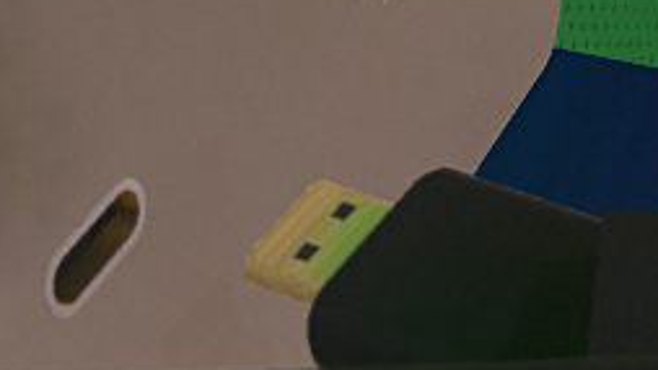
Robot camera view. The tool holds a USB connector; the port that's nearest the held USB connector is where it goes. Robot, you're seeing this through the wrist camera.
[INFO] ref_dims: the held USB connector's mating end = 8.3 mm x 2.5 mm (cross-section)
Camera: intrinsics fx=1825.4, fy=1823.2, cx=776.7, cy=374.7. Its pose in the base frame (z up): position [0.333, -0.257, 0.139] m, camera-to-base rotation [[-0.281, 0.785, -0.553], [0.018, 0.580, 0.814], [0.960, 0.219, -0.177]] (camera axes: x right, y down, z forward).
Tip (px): [285, 230]
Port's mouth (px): [96, 246]
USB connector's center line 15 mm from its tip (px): [497, 307]
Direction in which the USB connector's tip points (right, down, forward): [-0.89, -0.32, 0.33]
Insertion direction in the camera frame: [-0.96, -0.22, 0.18]

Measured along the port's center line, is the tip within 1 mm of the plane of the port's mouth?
No
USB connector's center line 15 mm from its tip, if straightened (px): [521, 282]
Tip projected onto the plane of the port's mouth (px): [148, 199]

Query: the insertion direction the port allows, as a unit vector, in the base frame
[0.00, 0.00, -1.00]

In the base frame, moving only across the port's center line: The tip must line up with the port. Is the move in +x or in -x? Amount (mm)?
+x, 5 mm

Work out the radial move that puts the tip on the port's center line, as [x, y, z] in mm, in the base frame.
[5.3, -1.7, 0.0]

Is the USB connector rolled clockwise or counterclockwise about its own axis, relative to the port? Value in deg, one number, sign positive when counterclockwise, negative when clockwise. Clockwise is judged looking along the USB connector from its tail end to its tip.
7

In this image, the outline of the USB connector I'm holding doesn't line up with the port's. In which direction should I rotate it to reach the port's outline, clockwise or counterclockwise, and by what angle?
Clockwise, 7°.

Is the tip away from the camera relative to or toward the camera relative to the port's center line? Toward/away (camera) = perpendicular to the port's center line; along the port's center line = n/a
Away

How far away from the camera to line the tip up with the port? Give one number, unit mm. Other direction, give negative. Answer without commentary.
-4

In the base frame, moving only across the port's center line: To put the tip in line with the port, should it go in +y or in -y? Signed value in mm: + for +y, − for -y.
-2

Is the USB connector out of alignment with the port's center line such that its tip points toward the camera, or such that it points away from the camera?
Away

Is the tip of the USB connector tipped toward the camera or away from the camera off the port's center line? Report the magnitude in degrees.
Away, 9 degrees

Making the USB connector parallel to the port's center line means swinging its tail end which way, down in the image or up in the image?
Up

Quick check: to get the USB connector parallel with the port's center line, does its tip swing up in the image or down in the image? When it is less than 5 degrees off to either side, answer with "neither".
Down
